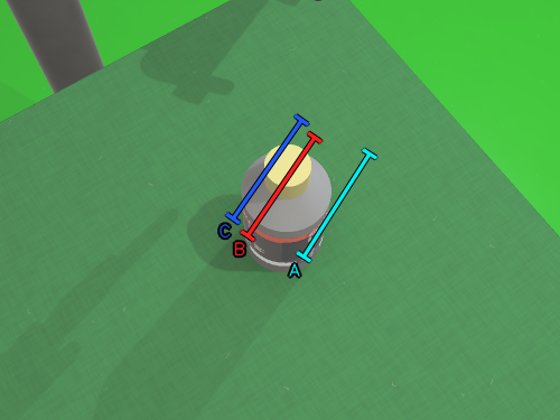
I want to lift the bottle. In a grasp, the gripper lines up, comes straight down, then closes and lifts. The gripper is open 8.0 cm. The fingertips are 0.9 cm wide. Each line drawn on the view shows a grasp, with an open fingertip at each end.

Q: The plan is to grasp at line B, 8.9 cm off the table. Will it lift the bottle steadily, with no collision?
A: Yes.
